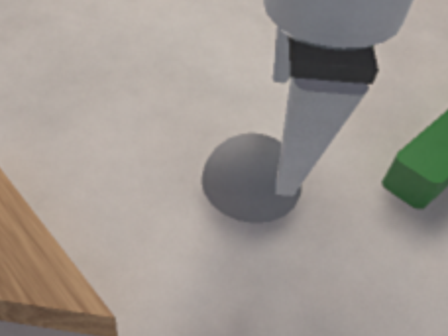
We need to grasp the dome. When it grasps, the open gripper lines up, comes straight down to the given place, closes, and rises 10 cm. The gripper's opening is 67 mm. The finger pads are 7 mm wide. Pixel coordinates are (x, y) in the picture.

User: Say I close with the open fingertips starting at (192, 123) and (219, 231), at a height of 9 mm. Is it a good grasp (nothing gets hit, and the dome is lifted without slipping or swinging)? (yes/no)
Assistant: no
